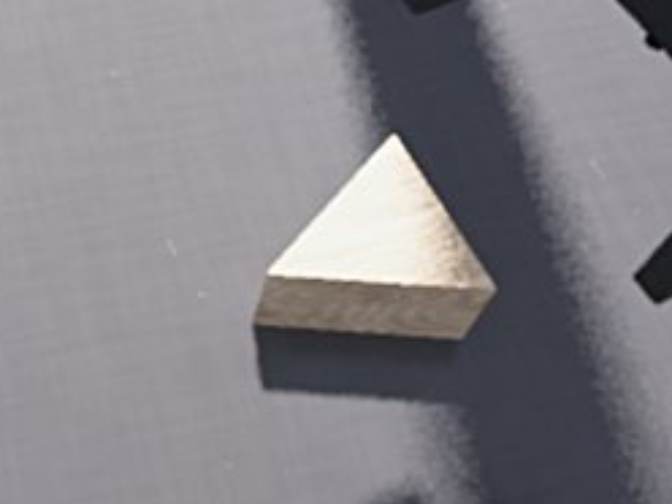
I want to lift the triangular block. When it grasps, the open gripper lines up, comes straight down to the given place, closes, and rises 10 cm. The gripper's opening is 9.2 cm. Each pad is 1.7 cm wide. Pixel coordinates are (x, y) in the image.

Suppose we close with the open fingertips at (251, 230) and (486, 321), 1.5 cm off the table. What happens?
It's held firmly, and lifts cleanly.
